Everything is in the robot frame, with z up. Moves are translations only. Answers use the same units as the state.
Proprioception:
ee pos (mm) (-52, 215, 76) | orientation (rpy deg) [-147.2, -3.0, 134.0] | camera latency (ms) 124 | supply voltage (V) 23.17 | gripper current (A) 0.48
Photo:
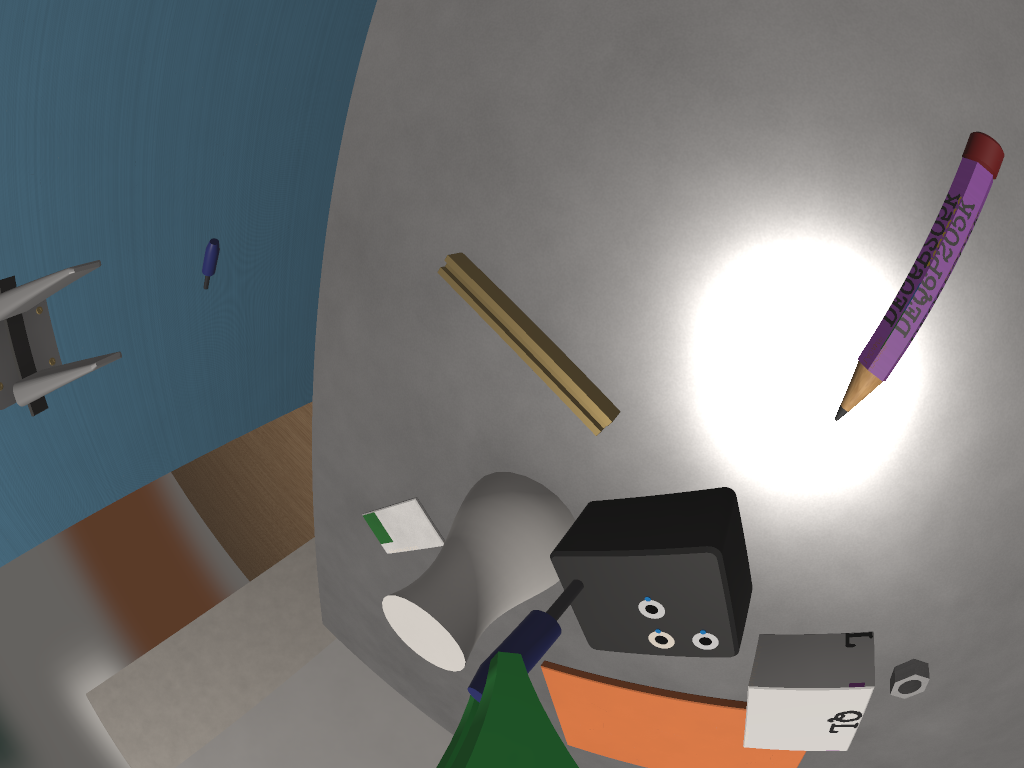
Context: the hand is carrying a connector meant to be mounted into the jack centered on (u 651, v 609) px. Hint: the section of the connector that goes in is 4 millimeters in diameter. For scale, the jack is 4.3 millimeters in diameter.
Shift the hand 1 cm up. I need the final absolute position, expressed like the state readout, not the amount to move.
(-52, 215, 86)

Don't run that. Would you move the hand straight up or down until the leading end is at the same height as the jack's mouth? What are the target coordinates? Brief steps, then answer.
Now at (-52, 215, 76)
Move by (0, 0, -9)
x: -52 + 0 = -52
y: 215 + 0 = 215
z: 76 - 9 = 67
=> (-52, 215, 67)
